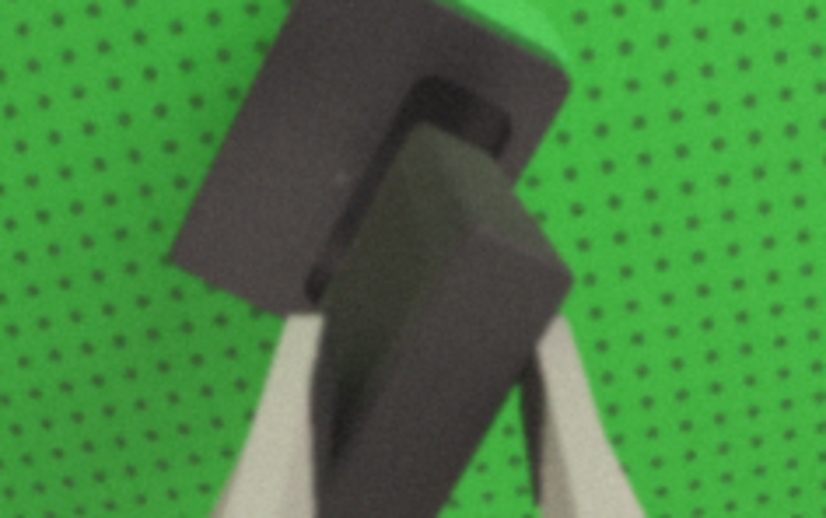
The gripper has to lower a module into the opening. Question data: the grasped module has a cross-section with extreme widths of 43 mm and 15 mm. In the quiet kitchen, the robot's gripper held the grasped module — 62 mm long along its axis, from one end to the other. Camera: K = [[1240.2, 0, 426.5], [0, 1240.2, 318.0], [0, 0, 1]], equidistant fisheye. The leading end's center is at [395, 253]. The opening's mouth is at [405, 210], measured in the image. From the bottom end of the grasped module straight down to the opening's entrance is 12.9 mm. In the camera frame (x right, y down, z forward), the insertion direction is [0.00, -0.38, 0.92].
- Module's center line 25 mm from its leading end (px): [409, 303]
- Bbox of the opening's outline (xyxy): [295, 65, 522, 345]
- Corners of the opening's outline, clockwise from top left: [422, 65], [522, 119], [391, 345], [295, 297]
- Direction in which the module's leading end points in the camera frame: [-0.11, -0.34, 0.94]
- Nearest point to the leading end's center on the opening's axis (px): [404, 234]
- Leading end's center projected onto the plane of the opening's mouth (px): [397, 229]
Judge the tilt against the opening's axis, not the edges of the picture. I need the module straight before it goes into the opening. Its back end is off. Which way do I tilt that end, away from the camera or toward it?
Away from the camera.
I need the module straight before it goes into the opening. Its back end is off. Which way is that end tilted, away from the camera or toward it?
Toward the camera.
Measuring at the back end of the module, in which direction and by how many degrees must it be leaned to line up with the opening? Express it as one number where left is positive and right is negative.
+6°
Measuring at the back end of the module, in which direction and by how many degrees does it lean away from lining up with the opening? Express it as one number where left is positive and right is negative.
-6°
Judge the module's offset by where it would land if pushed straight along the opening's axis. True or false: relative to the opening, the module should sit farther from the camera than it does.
False
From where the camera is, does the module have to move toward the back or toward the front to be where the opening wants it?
front
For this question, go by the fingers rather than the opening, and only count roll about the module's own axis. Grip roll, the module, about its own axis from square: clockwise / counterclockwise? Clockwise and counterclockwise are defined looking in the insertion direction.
Clockwise
